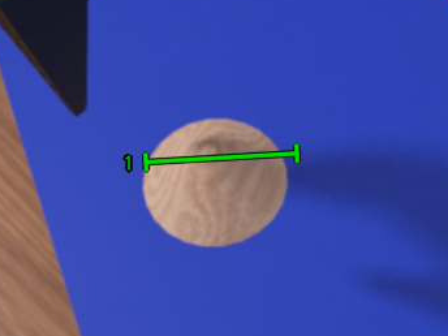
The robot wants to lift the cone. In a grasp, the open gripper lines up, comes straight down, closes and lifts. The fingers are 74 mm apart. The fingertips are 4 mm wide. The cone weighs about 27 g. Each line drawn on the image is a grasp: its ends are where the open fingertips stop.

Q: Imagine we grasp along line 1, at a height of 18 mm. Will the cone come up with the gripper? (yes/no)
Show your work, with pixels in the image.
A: Open fingertips: (145, 162) and (296, 153)
Way in: clear.
The fingers overlap it by 12 mm from their tips.
They meet a corner or a slope.
That's too steep for friction to hold.
Answer: no
